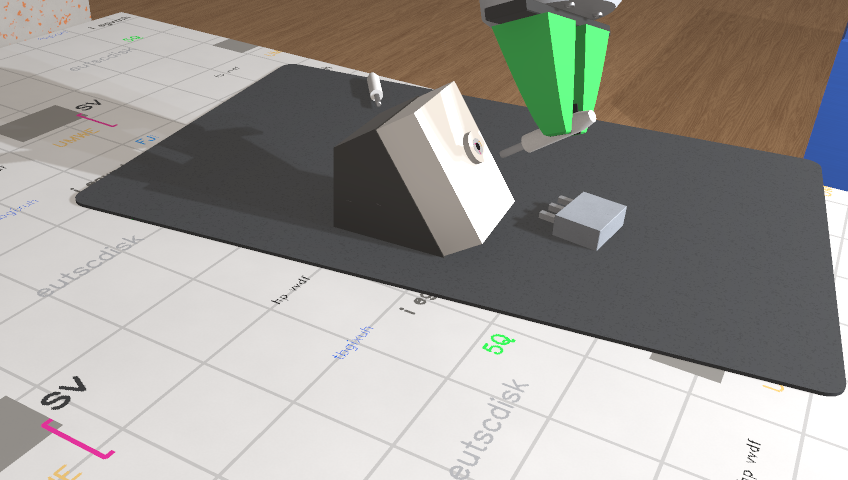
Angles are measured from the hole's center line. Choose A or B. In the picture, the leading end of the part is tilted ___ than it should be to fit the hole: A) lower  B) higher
A
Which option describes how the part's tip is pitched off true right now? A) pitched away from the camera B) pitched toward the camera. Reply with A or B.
A
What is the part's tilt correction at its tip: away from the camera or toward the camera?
The tip needs 9° toward the camera.
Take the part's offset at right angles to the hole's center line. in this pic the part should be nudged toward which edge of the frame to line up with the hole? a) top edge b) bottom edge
a
